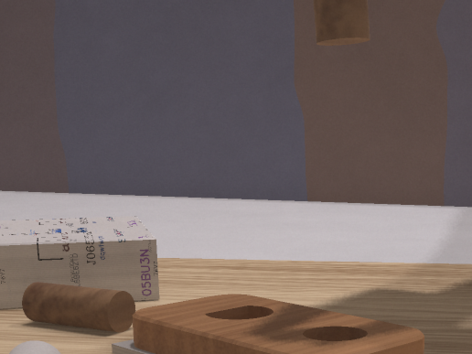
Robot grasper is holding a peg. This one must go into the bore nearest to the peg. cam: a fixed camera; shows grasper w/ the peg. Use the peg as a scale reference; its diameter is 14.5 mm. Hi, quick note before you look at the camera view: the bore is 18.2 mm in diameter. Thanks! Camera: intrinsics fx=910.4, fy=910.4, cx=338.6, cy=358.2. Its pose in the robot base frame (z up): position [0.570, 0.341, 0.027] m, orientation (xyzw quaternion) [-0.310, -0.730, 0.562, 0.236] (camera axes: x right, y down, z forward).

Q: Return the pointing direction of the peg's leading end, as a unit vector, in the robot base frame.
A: [-0.02, 0.08, -1.00]

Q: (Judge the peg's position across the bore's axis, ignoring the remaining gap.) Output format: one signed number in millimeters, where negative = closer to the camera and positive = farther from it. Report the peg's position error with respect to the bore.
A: 8.7

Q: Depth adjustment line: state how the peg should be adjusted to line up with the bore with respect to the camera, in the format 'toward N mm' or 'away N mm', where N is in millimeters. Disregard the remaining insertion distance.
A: toward 8.7 mm

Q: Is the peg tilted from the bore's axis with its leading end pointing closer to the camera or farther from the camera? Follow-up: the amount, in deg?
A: closer, 2.4 deg

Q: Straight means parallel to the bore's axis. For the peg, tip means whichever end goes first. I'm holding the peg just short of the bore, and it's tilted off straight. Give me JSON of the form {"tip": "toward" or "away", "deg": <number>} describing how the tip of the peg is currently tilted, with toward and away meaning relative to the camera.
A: {"tip": "toward", "deg": 2.4}

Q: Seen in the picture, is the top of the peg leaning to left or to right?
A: left

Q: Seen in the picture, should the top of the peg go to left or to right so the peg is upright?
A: right

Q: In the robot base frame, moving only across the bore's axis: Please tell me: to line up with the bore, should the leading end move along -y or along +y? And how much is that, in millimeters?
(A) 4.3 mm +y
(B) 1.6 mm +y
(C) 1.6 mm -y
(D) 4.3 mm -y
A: A

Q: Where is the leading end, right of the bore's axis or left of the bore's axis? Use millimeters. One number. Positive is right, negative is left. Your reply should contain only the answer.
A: +2.5

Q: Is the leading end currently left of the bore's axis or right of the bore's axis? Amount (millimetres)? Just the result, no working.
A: right, 2.5 mm

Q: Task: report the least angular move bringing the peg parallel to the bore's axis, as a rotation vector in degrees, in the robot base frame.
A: [-5, -1, 0]
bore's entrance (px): [335, 333]
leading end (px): [343, 41]
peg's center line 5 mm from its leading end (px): [341, 22]
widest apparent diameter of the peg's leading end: 54 px
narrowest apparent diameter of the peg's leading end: 7 px
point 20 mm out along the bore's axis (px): [334, 262]
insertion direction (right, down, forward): [0.00, 0.97, 0.26]
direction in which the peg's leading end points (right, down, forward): [0.08, 0.97, 0.22]
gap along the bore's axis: 78.2 mm
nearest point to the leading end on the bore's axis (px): [333, 39]
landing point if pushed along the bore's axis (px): [343, 326]
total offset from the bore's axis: 9.0 mm
